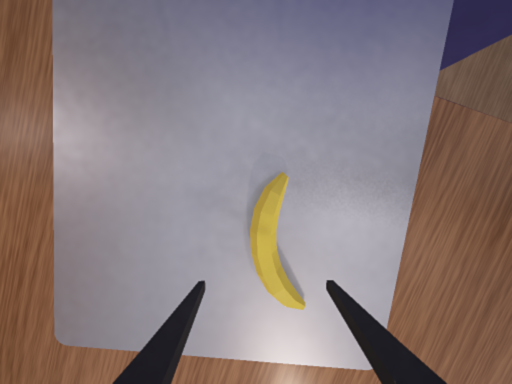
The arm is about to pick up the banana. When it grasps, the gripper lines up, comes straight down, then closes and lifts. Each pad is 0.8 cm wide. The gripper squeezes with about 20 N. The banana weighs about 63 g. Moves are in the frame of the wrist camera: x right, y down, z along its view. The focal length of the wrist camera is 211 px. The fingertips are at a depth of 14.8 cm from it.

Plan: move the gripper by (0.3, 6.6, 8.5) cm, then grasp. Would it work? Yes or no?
No
